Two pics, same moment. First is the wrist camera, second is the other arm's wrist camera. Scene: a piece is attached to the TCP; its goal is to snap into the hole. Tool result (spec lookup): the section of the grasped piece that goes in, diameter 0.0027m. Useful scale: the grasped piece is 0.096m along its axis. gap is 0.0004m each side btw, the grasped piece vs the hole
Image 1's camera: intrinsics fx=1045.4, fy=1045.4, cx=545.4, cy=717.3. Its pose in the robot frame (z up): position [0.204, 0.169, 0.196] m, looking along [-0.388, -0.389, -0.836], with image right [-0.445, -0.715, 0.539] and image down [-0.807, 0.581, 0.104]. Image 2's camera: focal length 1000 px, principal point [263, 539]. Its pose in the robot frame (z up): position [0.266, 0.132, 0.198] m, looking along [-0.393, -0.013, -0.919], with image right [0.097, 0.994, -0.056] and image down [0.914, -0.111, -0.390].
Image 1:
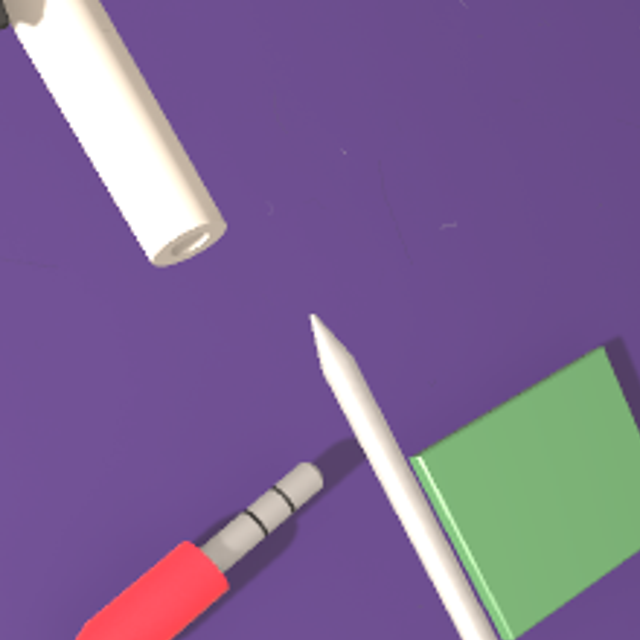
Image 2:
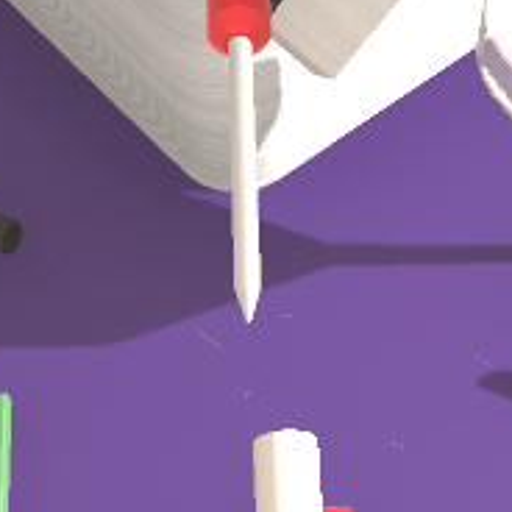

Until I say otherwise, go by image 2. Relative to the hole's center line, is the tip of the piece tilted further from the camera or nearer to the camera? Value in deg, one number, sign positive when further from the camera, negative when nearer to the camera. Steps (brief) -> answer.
Tip at [248, 322]
30 mm back along its center line: [241, 86]
If it were straight, that would be at [237, 72]
The difference has a component of 13.1 px further from the camera
At about 6.42 px/mm, that's 13.1 / 6.42 = 2.0 mm
Its back end leans asin(2.0 / 30) = 4° that way, so its tip points nearer to the camera
Final answer: -4

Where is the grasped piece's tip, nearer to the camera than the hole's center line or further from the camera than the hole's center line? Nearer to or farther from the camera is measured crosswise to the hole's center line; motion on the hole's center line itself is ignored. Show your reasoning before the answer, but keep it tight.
Image 2: tip at [248, 322], hole at [285, 442]
Image 1: tip at [312, 314], hole at [189, 244]
Let g be the gap along the axis, d the offset away from image 2's camera, and s the offset to the right in image 2
s ≈ -3.2 mm
In image 2 it looks 12.3 mm out along the axis: 0.94 g - 0.35 d - 0.01 s = 12.3
In image 1 it looks 8.2 mm out along the axis: 0.97 g + 0.25 d - 0.09 s = 8.2
Solving: g = 10.2 mm, d = -7.8 mm
Final answer: nearer
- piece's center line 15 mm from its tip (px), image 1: [402, 488]
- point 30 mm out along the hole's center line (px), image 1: [376, 567]
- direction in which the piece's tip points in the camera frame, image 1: [-0.43, -0.85, -0.30]
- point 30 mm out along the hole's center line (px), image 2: [272, 194]
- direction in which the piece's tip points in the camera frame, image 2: [0.03, 0.94, -0.33]
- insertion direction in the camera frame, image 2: [0.04, 0.96, -0.26]
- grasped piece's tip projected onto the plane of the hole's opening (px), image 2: [252, 416]
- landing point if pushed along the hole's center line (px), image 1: [242, 189]
